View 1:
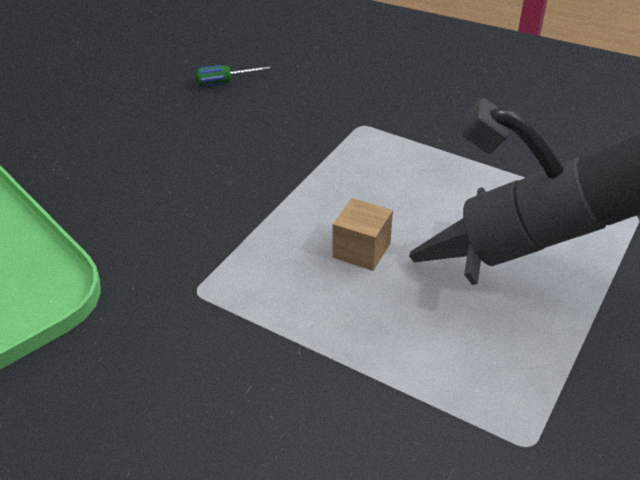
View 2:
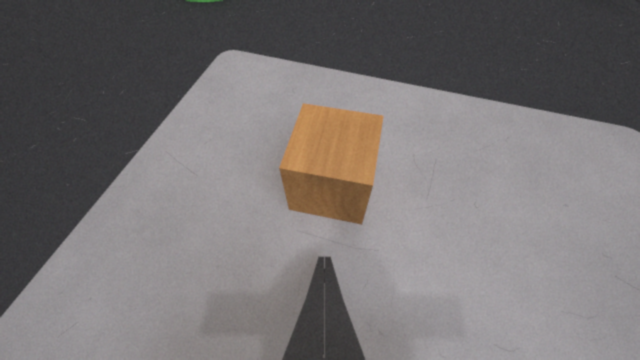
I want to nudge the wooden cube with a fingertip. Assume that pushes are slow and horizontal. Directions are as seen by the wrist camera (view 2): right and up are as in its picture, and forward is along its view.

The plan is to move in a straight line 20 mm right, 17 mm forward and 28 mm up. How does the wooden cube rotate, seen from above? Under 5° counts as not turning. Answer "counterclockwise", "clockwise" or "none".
counterclockwise

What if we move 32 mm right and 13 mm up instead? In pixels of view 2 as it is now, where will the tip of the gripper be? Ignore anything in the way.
(389, 236)
